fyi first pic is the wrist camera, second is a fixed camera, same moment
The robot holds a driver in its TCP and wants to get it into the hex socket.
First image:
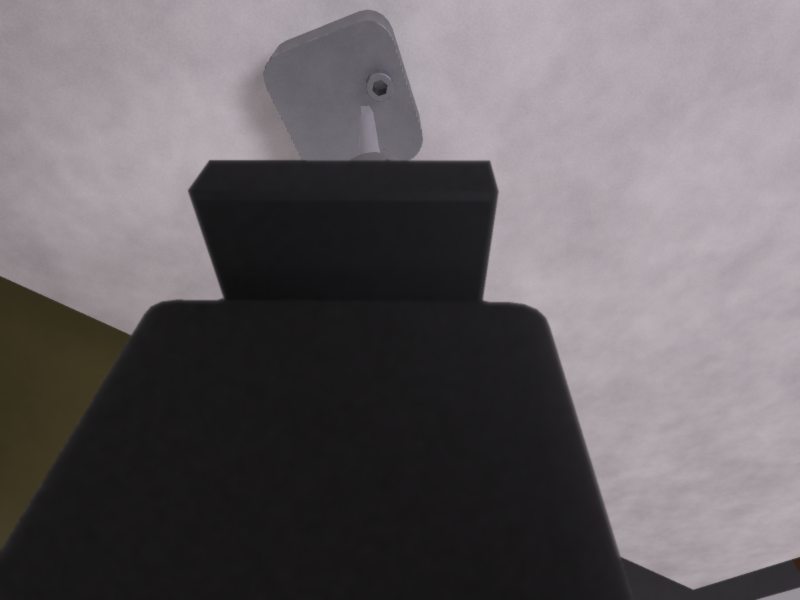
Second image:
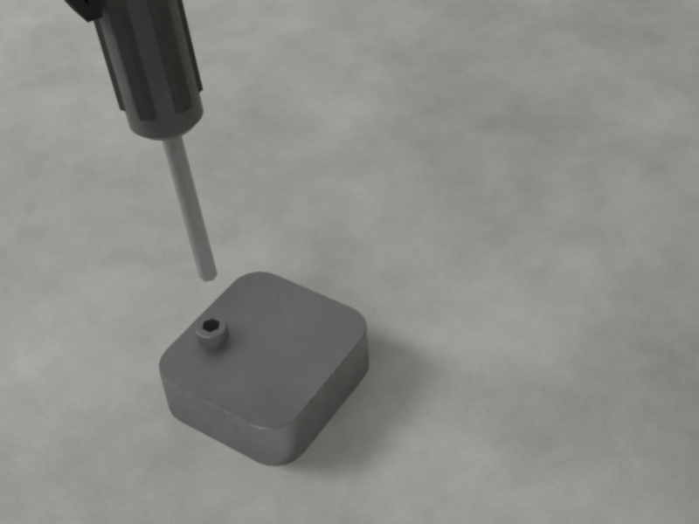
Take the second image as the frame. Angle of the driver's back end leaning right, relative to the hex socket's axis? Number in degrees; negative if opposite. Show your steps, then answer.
Leading end at (208, 276)
50 mm back along its center line: (177, 160)
If it were straight, that would be at (186, 163)
The difference has a component of 7.5 px left
At about 3.2 px/mm, that's 7.5 / 3.2 = 2.3 mm
Its back end leans asin(2.3 / 50) = 3° that way, so its leading end points right
Answer: -3
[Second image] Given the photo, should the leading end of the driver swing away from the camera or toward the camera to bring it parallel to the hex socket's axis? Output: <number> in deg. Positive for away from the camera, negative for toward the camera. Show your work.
Leading end at (208, 276)
50 mm back along its center line: (177, 160)
If it were straight, that would be at (186, 163)
The difference has a component of 5.3 px away from the camera
At about 1.93 px/mm, that's 5.3 / 1.93 = 2.7 mm
Its back end leans asin(2.7 / 50) = 3° that way, so its leading end points toward the camera
Answer: 3
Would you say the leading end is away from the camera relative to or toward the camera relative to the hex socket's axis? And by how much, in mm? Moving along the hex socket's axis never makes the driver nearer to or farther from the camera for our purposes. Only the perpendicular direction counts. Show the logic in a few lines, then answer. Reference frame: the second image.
The second image: leading end at (208, 276), hex socket at (211, 325)
The first image: leading end at (365, 112), hex socket at (379, 88)
Let g be the gap along the axis, d the offset away from the second image's camera, and s the offset to the right in the second image
s ≈ 2.6 mm
In the second image it looks 16.7 mm out along the axis: 0.69 g + 0.72 d = 16.7
In the first image it looks -5.6 mm across the axis (right is positive): 0.92 d - 0.38 s = -5.6
Solving: g = 29.4 mm, d = -5.0 mm
Answer: Toward, 5.0 mm
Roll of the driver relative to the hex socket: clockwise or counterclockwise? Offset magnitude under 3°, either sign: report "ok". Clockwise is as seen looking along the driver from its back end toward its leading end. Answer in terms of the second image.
Clockwise
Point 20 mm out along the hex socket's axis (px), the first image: (379, 103)
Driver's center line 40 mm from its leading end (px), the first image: (370, 154)
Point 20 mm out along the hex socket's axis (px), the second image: (203, 287)
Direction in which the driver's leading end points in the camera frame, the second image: [0.11, 0.75, 0.66]
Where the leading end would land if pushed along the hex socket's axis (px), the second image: (220, 333)
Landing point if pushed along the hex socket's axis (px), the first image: (367, 88)
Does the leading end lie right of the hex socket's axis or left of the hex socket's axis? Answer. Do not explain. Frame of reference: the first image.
Left
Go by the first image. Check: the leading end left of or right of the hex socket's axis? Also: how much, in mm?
Left, 5.6 mm
